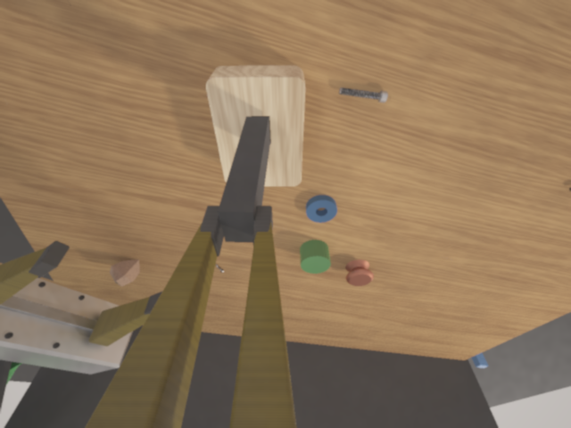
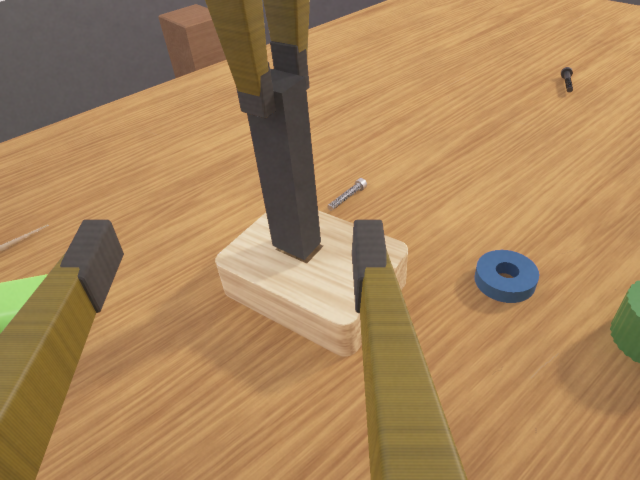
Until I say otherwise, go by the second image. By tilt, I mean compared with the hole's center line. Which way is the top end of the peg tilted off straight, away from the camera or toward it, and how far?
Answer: Toward the camera, 2 degrees

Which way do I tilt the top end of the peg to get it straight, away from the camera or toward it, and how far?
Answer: Away from the camera, 2 degrees

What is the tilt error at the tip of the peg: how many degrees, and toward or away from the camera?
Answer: 2° away from the camera

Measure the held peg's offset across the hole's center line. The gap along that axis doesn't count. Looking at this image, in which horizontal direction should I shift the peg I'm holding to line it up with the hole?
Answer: To the right.
